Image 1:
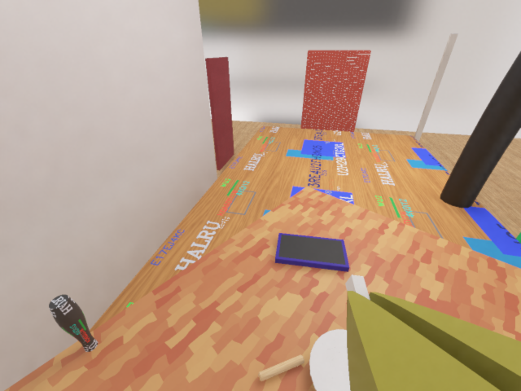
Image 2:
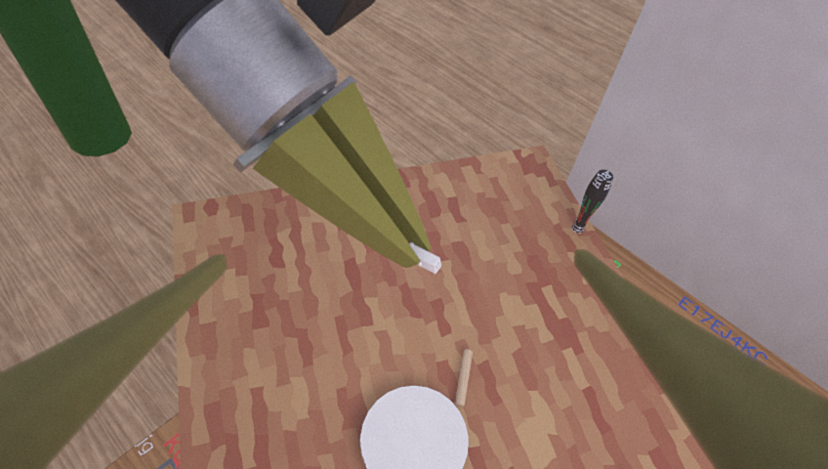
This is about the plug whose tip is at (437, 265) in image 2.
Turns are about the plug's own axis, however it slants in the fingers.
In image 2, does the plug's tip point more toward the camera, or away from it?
Toward
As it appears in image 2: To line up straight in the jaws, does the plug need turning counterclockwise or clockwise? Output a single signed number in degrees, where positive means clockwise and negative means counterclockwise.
+8.1
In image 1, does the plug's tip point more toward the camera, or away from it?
Away
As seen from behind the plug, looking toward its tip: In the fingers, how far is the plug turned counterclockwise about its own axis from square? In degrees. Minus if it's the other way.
-8.1
